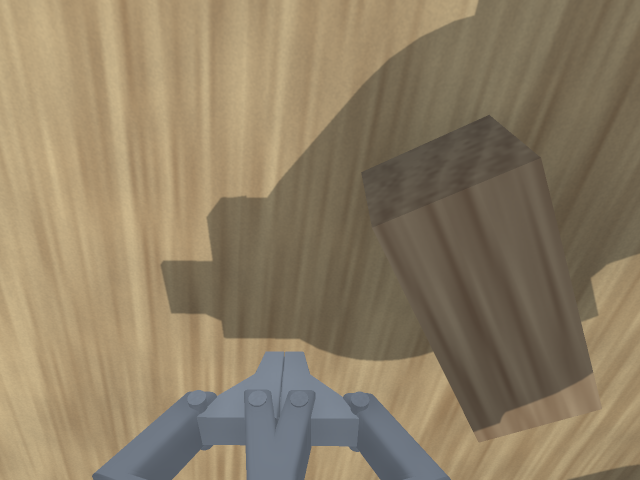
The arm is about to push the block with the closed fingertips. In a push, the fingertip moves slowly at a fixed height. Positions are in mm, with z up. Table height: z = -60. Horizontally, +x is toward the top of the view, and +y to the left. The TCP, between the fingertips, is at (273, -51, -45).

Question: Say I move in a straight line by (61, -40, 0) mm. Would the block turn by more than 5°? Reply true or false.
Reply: true
